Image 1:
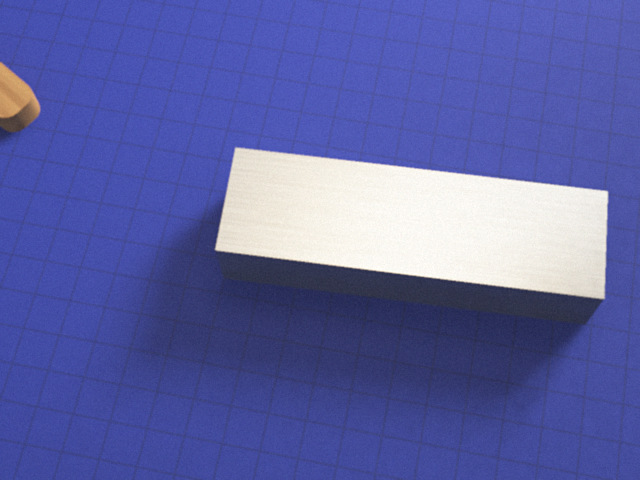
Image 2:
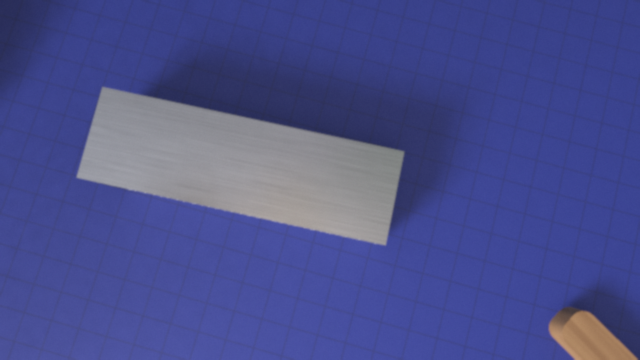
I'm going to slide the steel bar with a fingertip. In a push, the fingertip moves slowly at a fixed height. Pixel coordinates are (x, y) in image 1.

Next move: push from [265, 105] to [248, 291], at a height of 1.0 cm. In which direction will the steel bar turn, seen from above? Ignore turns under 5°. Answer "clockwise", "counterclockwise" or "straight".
counterclockwise
